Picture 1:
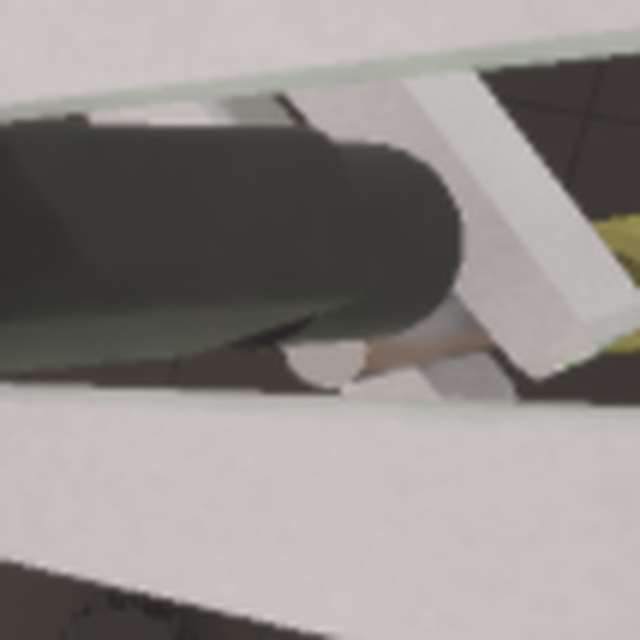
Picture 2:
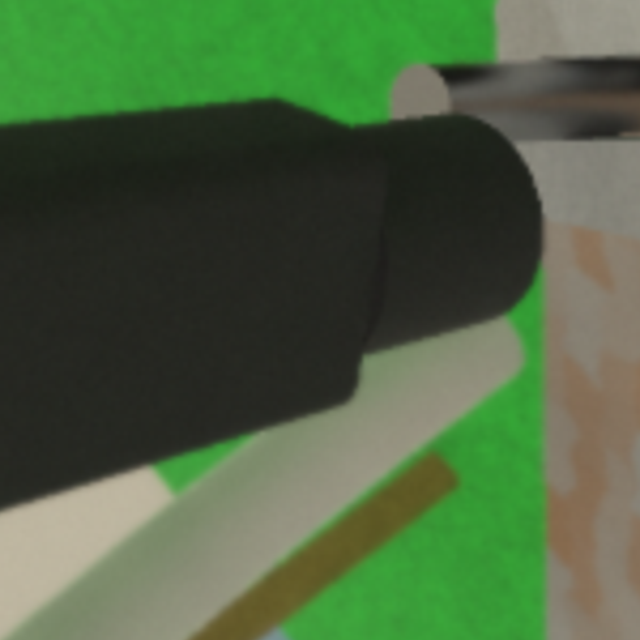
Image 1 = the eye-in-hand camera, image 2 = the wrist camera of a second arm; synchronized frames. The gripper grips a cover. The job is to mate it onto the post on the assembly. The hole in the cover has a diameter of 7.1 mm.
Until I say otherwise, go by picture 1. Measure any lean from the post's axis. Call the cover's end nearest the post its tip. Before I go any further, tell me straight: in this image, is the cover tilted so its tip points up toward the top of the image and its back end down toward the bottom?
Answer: No

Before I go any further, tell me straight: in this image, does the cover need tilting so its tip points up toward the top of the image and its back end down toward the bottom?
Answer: Yes

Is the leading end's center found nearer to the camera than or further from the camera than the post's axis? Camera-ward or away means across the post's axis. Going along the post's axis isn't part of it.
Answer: nearer

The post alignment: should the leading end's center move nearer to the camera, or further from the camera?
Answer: further
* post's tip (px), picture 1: [324, 346]
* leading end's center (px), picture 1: [362, 240]
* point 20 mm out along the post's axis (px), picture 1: [165, 379]
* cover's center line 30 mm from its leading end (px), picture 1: [109, 250]
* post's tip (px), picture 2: [419, 107]
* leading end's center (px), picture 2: [461, 217]
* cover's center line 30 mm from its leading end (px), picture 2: [115, 287]
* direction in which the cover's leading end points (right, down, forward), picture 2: [0.76, -0.07, 0.64]
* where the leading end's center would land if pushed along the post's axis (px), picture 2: [468, 216]
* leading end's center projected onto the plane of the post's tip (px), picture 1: [367, 239]
